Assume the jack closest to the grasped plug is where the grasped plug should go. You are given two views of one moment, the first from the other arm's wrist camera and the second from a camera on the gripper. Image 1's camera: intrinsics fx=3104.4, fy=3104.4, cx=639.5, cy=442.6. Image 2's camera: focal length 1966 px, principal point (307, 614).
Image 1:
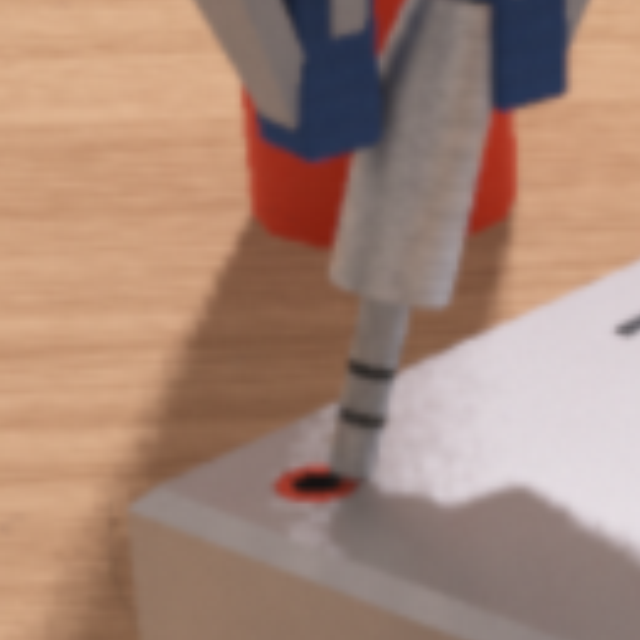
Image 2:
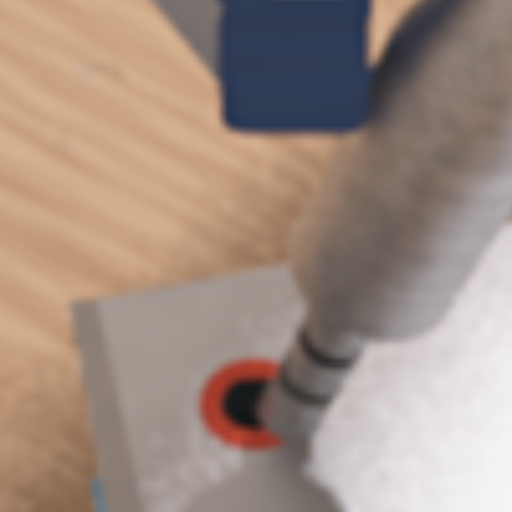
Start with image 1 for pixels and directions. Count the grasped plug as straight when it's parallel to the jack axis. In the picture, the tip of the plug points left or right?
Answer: left
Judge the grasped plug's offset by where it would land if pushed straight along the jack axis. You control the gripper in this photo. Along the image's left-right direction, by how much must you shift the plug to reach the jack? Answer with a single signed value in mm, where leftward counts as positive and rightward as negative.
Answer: +2.3 mm
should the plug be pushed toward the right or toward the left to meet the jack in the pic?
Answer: toward the left
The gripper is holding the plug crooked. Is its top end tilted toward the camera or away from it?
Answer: away
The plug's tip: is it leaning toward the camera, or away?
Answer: toward
